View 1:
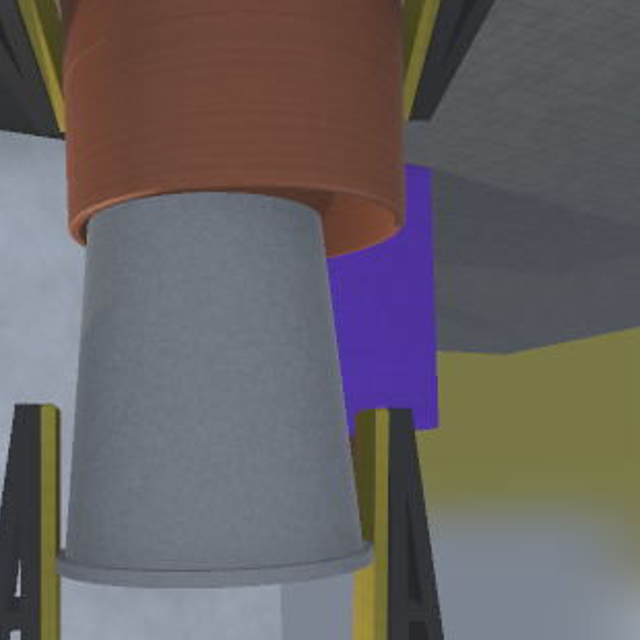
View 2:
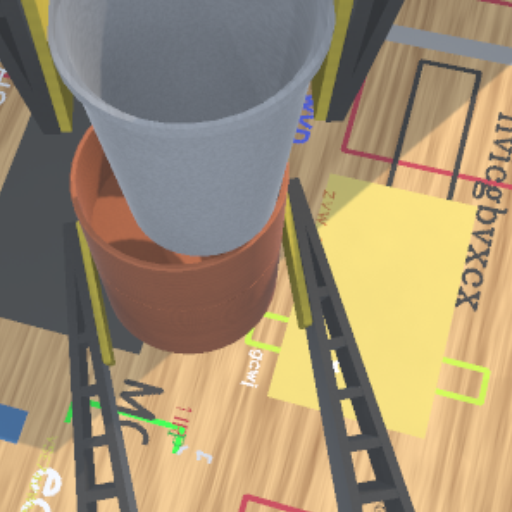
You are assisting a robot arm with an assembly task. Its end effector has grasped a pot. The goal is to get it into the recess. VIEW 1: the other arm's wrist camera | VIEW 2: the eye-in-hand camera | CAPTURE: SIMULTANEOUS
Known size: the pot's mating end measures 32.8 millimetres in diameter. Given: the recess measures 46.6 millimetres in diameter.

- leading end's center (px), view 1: [204, 226]
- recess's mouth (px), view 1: [236, 234]
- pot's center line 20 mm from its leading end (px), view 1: [209, 367]
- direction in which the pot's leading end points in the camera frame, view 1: [-0.03, -1.00, -0.04]
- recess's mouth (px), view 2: [178, 171]
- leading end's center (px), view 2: [202, 190]
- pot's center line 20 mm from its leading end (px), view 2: [198, 128]
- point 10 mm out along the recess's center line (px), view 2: [174, 142]
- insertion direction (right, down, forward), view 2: [0.07, 0.29, 0.95]
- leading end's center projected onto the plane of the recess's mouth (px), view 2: [202, 190]
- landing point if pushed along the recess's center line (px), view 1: [204, 225]
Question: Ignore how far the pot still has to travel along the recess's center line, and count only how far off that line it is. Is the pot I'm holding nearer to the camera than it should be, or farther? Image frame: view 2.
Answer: It's nearer than it should be.
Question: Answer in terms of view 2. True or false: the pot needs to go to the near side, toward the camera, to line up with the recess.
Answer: False
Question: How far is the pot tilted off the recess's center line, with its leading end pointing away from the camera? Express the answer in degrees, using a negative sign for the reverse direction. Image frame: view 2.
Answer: 0
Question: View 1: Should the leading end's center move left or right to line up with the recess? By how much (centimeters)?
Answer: 0.46 cm right
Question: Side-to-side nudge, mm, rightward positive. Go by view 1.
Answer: 4.6 mm
